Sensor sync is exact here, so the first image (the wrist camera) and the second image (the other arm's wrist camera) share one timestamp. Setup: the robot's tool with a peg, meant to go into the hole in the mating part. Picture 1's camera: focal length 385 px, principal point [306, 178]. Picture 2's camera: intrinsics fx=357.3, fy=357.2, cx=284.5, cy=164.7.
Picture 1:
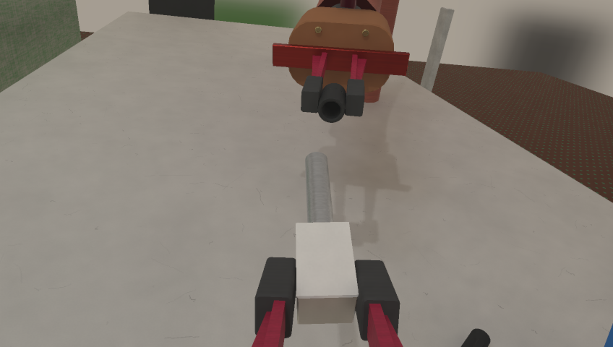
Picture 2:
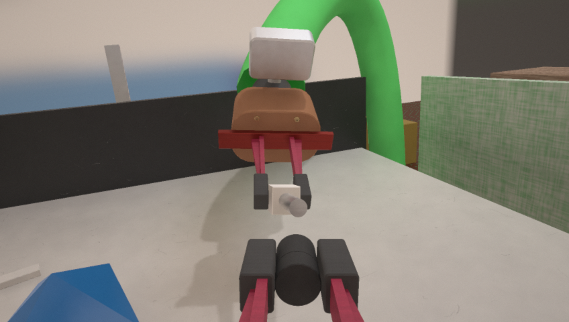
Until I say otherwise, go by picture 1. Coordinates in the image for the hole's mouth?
[331, 110]

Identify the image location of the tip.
[316, 160]

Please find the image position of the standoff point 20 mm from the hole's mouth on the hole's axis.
[328, 126]

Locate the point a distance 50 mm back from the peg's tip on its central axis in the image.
[323, 260]

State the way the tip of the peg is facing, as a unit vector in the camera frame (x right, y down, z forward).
[-0.03, -0.71, 0.70]

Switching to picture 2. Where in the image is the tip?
[298, 208]

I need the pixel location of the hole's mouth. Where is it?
[295, 251]

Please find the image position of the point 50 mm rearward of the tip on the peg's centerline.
[284, 199]

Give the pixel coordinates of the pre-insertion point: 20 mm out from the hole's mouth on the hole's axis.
[294, 231]

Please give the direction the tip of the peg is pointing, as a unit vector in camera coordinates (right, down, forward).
[0.15, 0.00, -0.99]

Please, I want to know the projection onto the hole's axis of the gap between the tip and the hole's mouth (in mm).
53 mm

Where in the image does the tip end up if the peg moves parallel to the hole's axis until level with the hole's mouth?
[303, 252]

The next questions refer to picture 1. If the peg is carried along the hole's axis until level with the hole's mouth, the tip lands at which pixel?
[325, 111]

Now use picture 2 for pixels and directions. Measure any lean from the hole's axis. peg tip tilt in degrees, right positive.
9.8

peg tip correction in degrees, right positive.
-9.8

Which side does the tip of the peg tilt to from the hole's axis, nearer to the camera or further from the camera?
nearer

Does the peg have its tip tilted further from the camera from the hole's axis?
no

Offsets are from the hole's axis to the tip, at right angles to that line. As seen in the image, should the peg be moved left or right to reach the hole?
Left

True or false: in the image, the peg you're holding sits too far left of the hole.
False

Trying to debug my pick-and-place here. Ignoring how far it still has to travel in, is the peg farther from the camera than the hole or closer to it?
Farther

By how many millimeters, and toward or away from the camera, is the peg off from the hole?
1 mm away from the camera.
